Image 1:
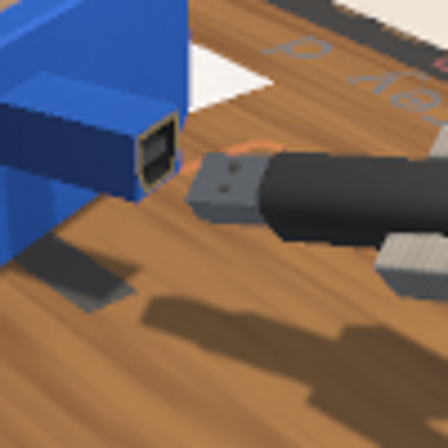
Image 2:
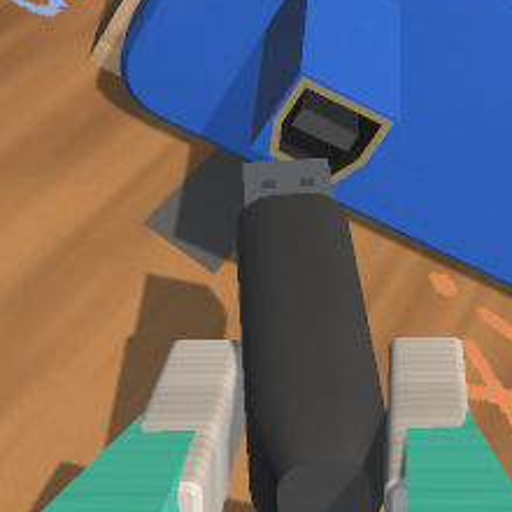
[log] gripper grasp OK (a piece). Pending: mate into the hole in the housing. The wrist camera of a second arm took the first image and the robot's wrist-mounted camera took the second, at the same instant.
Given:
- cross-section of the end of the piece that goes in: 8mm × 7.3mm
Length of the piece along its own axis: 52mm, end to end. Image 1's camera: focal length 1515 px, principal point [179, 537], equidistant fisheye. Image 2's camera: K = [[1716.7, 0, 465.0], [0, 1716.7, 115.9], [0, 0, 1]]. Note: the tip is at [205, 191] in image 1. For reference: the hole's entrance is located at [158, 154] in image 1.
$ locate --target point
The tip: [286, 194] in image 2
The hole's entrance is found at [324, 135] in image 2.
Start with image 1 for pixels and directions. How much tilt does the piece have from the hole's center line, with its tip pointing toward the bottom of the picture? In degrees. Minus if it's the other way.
+11
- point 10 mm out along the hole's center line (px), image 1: [219, 171]
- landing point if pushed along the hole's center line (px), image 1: [148, 175]

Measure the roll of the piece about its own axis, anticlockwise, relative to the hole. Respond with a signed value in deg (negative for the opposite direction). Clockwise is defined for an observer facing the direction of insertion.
+31

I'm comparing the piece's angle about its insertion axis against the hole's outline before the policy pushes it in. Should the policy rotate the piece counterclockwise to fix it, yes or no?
No.

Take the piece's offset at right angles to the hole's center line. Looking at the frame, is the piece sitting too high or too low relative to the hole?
Too low

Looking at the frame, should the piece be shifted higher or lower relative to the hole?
Higher

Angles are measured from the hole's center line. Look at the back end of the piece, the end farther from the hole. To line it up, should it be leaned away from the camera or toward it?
Away

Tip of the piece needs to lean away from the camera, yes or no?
No
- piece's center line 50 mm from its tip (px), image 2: [323, 491]
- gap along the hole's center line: 9.4 mm

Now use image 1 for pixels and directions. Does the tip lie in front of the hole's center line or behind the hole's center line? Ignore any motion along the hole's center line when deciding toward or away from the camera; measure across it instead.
in front

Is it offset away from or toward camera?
Toward
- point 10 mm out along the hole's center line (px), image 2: [320, 192]
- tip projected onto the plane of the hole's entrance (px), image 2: [291, 140]
